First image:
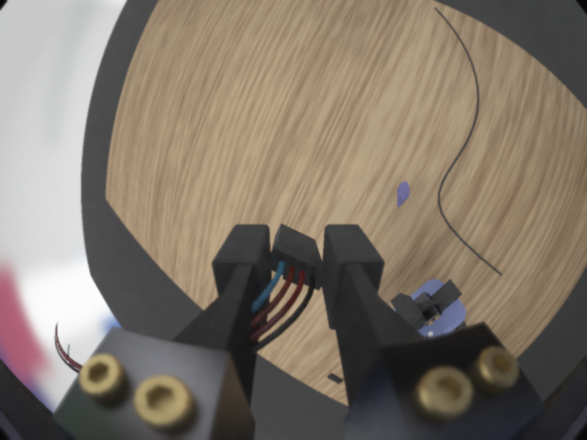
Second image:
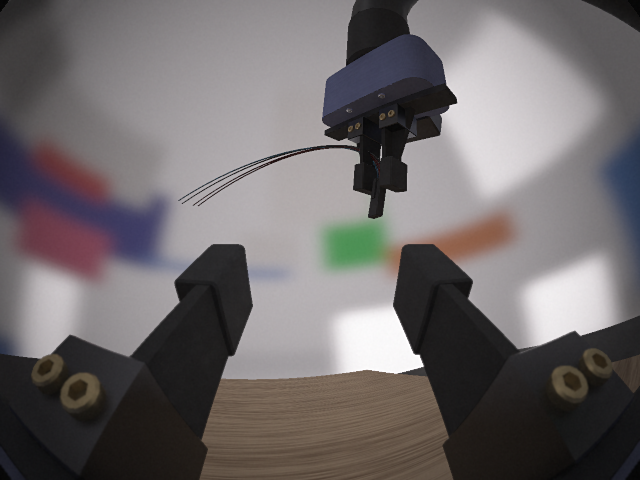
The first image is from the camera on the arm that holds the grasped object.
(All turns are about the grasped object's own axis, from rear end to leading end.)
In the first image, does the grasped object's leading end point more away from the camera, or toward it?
Away
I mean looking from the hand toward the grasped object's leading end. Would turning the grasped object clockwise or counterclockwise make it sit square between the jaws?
Counterclockwise
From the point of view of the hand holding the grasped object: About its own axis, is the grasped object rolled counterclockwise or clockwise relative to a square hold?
Clockwise
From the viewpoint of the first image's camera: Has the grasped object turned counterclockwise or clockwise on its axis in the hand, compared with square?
Clockwise
